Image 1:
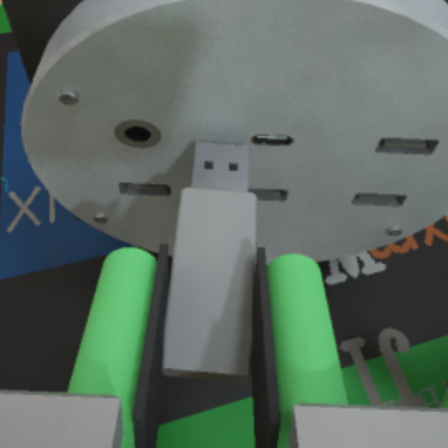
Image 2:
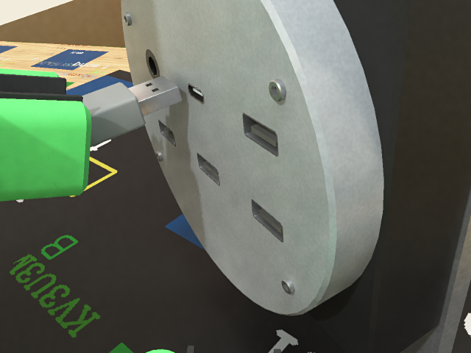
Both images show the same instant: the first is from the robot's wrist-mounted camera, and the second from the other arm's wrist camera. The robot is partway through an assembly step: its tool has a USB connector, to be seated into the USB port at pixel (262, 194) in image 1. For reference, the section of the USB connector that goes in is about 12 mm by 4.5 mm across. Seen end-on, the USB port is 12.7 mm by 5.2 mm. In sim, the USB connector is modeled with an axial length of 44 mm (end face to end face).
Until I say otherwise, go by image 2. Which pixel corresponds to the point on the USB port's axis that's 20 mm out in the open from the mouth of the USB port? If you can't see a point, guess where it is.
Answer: (145,193)

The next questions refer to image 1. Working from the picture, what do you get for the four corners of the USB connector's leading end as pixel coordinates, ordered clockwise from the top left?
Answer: (195,140), (249,144), (248,155), (196,151)

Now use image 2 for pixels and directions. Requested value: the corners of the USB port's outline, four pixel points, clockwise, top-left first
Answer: (197,152), (217,170), (219,185), (199,167)

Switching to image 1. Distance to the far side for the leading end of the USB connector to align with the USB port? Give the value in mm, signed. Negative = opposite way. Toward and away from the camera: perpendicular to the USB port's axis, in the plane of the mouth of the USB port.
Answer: 23.7

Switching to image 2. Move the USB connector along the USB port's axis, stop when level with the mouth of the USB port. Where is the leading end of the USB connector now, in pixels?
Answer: (178,85)

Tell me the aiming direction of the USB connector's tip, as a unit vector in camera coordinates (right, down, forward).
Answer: [0.86, -0.41, 0.31]

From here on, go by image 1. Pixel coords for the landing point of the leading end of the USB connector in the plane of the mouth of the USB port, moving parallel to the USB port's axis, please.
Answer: (222,140)

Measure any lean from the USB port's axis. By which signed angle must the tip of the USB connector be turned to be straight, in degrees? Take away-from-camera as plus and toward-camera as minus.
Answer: +4.6°

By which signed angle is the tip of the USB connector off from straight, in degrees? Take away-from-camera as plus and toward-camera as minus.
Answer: -4.6°

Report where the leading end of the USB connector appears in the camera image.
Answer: (222,148)

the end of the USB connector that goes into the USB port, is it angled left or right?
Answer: right

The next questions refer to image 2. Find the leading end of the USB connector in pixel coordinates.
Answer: (172,87)

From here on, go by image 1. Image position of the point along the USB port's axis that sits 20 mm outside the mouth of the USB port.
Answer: (265,272)

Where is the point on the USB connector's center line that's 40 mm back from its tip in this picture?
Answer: (207,351)

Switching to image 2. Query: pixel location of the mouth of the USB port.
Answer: (208,168)

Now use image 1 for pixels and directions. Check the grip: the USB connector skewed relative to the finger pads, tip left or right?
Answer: right

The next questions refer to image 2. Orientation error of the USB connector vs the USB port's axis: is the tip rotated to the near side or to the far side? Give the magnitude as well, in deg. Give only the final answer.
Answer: near side, 4.5°

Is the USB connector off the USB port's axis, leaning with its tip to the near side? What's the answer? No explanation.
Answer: yes
